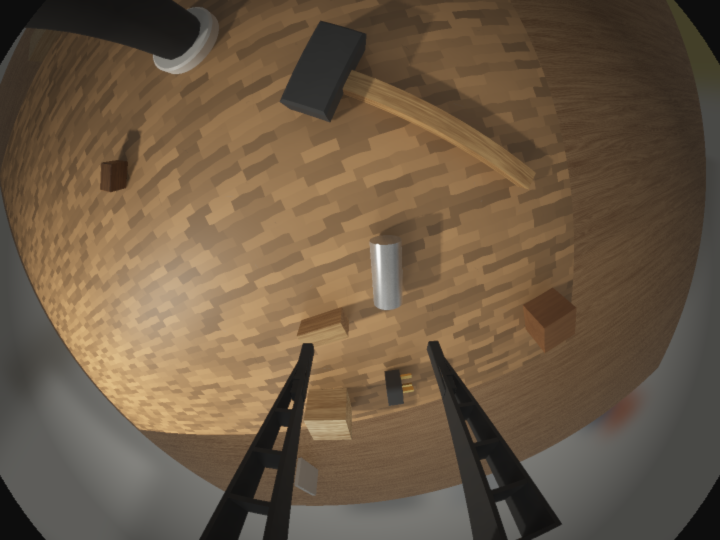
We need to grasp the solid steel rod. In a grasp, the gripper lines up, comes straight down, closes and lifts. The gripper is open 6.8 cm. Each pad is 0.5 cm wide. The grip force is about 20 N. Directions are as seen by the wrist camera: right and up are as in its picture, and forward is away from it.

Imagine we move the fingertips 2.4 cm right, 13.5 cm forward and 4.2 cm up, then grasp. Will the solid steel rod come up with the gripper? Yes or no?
Yes

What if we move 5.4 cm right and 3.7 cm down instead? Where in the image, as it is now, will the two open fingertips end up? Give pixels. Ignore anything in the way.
[401, 402] and [496, 389]

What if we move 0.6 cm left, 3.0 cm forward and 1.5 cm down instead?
[314, 354] and [408, 353]
